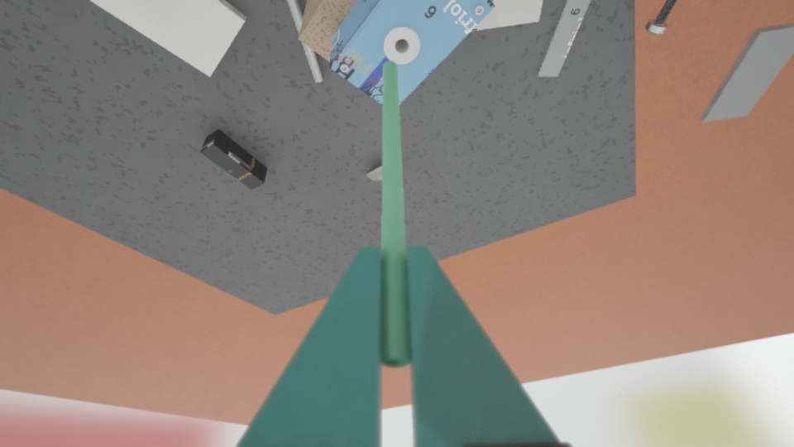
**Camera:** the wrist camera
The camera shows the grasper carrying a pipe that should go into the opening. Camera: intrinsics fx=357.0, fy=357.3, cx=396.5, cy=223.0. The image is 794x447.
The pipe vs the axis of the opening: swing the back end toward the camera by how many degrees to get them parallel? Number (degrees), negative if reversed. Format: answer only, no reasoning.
-2
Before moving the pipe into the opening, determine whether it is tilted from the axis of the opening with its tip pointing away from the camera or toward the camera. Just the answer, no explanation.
away
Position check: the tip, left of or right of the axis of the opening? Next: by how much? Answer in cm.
left, 0.6 cm
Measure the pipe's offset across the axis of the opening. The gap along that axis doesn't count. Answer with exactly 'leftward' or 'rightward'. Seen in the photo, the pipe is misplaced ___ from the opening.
leftward
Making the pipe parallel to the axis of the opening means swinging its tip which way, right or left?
left
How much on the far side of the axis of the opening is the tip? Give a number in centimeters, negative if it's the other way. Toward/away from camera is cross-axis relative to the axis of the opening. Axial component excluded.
-0.6
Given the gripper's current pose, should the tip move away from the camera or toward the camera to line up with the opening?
away
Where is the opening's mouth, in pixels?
(401, 46)
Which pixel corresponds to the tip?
(390, 67)
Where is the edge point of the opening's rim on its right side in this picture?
(408, 45)
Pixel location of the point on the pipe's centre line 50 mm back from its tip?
(391, 142)
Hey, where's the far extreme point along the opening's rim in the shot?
(402, 53)
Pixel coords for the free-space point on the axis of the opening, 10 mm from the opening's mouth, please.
(403, 56)
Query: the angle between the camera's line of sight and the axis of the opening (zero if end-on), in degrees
26 degrees
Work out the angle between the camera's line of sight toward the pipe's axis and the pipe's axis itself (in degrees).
27 degrees
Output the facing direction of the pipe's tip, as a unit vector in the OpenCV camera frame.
[-0.02, -0.77, 0.64]
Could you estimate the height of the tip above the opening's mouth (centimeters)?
2.8 cm
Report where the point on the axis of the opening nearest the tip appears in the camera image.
(406, 78)
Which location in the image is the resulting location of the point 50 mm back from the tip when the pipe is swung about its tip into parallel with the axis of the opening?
(398, 145)
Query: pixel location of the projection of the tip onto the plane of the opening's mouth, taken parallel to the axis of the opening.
(387, 36)
